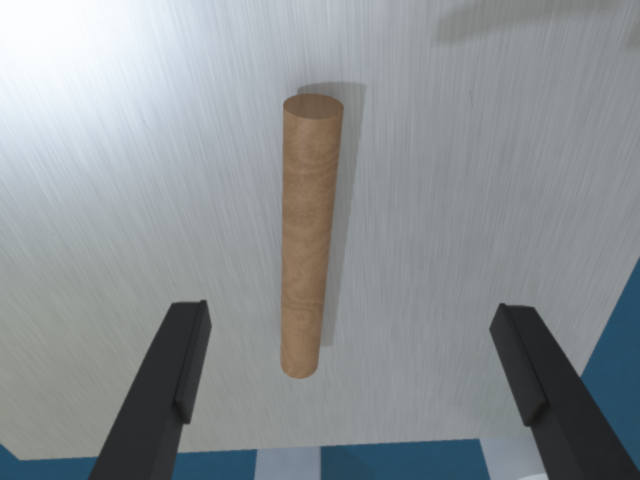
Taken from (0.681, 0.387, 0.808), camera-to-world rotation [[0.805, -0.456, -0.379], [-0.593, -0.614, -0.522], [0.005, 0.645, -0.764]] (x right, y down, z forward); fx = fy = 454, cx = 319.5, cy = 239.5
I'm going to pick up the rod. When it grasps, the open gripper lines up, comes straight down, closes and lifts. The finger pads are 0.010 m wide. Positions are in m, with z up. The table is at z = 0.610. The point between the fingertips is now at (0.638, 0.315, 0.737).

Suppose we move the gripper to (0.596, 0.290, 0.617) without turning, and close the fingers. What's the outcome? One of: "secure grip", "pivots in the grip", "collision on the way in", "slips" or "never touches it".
secure grip

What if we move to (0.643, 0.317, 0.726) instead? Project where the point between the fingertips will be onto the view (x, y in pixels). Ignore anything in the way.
(360, 268)

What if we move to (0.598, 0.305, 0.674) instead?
(270, 245)

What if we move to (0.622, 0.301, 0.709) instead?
(329, 289)

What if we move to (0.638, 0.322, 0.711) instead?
(332, 228)

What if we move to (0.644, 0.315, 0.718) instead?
(366, 250)

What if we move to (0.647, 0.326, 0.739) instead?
(357, 277)

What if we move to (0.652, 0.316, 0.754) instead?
(411, 350)
